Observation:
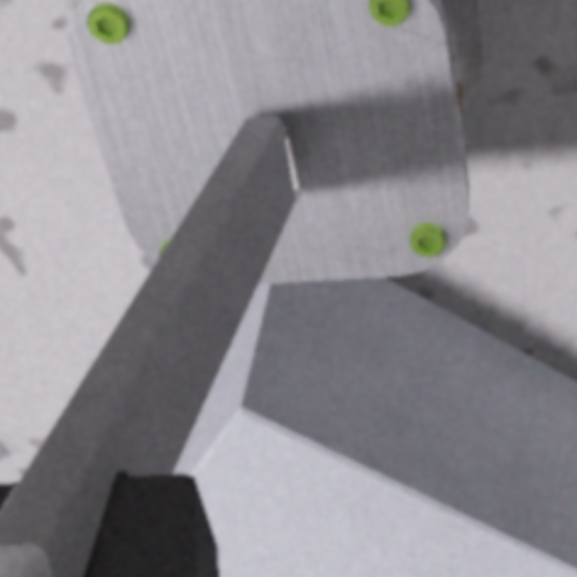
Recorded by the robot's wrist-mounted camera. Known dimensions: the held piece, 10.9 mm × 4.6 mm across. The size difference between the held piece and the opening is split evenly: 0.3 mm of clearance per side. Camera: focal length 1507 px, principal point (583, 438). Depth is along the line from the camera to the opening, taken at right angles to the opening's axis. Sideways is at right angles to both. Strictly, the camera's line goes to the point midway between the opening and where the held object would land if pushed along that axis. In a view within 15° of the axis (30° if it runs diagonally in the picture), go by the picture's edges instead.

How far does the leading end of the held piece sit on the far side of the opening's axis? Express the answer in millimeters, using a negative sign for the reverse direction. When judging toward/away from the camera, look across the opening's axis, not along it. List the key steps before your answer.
Tip at (269, 163), opening at (271, 165)
Gap along the axis ≈ 2.7 mm
Pushed straight in, it lands at (273, 150)
Its miss has a component of 14.7 px nearer to the camera
Scale that way ≈ 7.18 px/mm
Offset = 14.7 / 7.18 = 2.0 mm
Answer: -2.0

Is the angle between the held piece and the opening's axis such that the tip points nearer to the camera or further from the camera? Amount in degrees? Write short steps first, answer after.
If it were straight, the held piece would be seen about 34° from end-on
It's seen about 21° from end-on
Its rear end leans 34 - 21 = 13° nearer to the camera, so its tip points further from the camera
Answer: Further, 13 deg

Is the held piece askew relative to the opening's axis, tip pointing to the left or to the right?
Right
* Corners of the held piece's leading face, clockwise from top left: (241, 118), (281, 115), (297, 206), (258, 209)
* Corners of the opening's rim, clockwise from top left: (238, 123), (283, 120), (302, 205), (259, 207)
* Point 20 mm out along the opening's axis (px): (244, 265)
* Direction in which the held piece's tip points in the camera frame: [-0.01, -0.48, 0.88]
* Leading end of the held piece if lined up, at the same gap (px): (267, 177)
